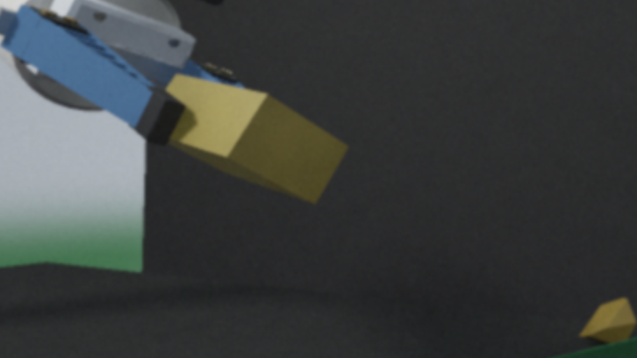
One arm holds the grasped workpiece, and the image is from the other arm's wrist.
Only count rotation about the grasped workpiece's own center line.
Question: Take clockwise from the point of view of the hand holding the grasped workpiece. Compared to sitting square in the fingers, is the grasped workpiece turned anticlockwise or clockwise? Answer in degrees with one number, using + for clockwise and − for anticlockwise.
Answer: -13.8
